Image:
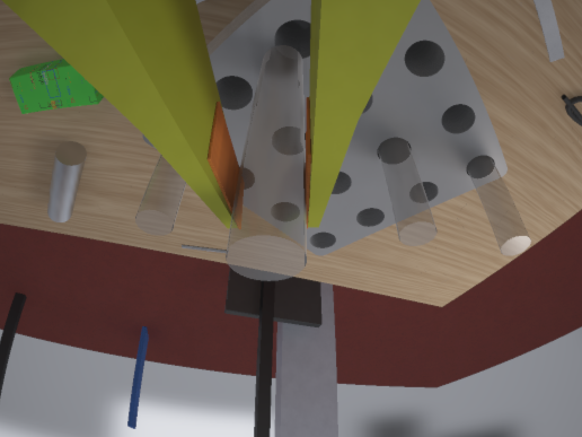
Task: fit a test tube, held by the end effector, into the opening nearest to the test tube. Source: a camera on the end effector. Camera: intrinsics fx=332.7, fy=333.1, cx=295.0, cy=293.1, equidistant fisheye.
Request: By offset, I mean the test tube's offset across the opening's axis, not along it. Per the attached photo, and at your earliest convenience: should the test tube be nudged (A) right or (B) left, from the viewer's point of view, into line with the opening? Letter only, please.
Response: A
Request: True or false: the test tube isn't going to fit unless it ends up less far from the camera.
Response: True
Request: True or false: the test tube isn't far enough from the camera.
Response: False
